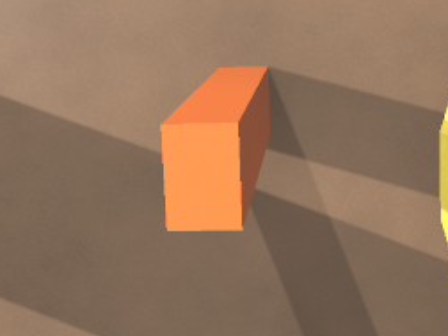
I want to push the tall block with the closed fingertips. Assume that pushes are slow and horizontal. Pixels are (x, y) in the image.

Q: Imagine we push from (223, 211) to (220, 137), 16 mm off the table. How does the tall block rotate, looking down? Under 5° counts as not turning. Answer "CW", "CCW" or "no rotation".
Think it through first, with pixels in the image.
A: In the image, it goes mostly up.
The center of mass is at (228, 131). Projected to the push's height, it's at (240, 110).
The push's line passes left of the center of mass.
Pushing up, left of the center of mass, turns it clockwise.
Answer: CW
